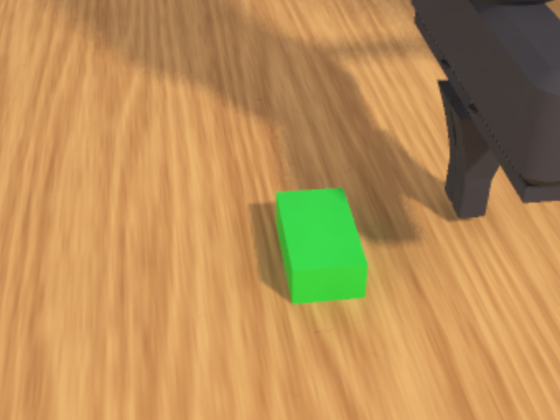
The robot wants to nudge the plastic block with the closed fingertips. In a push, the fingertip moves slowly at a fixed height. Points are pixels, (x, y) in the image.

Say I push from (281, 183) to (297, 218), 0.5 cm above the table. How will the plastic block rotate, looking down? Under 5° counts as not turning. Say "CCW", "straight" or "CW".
straight
